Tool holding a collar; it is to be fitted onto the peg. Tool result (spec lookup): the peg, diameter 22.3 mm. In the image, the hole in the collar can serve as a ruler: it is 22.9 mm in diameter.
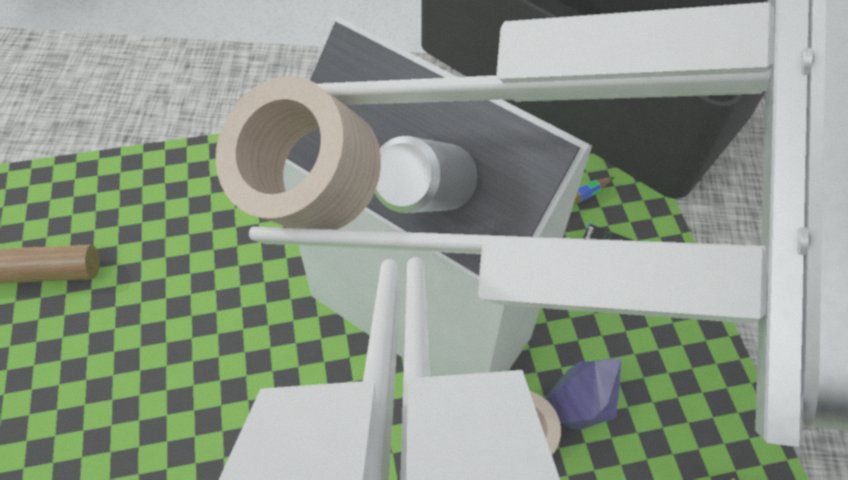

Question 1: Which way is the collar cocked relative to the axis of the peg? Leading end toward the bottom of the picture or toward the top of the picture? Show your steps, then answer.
Leading end at (321, 170)
20 mm back along its center line: (280, 147)
If it were straight, that would be at (277, 167)
The difference has a component of 19.8 px toward the top of the picture
At about 4.31 px/mm, that's 19.8 / 4.31 = 4.6 mm
Its rear end leans asin(4.6 / 20) = 13° that way, so its leading end points toward the bottom of the picture
Final answer: down
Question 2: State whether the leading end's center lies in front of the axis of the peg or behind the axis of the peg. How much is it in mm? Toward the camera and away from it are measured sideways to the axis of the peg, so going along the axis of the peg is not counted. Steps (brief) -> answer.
Leading end at (321, 170), peg at (401, 174)
Gap along the axis ≈ 28.4 mm
Pushed straight on, it lands at (371, 173)
Its miss has a component of 30.4 px away from the viewer
Scale that way ≈ 3.09 px/mm
Offset = 30.4 / 3.09 = 9.8 mm
Final answer: 9.8 mm behind
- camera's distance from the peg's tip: 20.9 cm
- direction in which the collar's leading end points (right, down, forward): [0.35, 0.17, 0.92]
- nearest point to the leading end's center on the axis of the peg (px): (355, 171)
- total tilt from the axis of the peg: 13°
